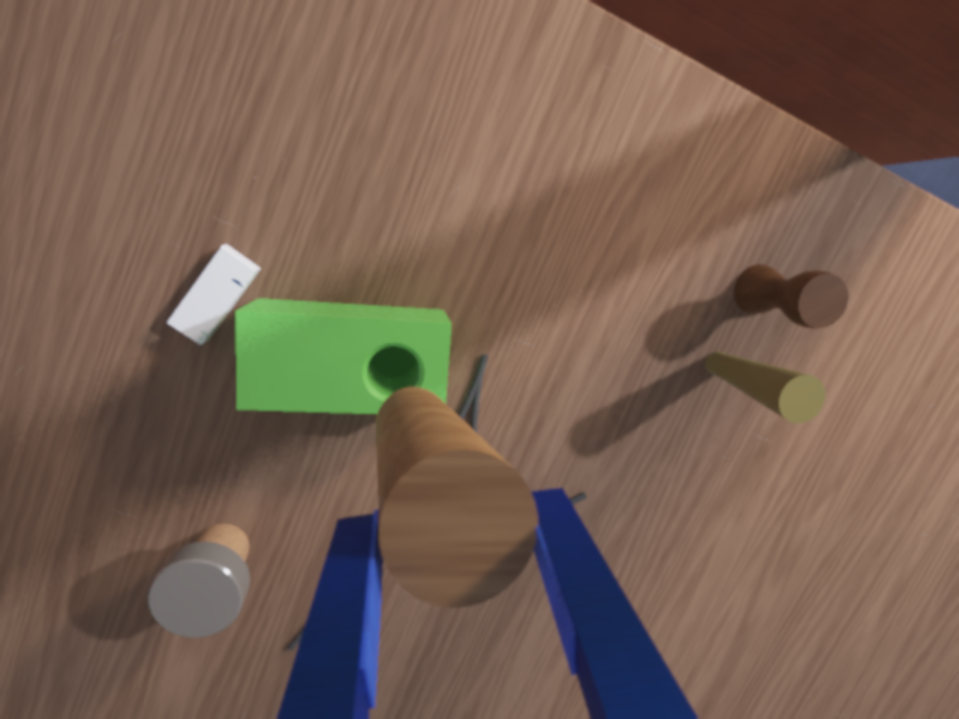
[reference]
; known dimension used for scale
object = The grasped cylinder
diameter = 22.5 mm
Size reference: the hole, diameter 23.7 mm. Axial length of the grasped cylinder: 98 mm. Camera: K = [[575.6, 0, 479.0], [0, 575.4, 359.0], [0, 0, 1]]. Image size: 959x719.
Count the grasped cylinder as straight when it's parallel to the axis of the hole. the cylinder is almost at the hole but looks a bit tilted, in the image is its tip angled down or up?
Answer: its tip is angled down.

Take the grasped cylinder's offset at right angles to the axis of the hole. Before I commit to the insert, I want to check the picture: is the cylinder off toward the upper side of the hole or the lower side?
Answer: It's off toward the upper side in the picture.

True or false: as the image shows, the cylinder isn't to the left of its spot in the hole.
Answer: True

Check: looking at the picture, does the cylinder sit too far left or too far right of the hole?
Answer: Too far right

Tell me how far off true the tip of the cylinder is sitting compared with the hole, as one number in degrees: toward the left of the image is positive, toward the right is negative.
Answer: 2°

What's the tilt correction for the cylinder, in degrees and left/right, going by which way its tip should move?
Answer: 2° right

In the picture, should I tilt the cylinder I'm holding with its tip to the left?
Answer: No
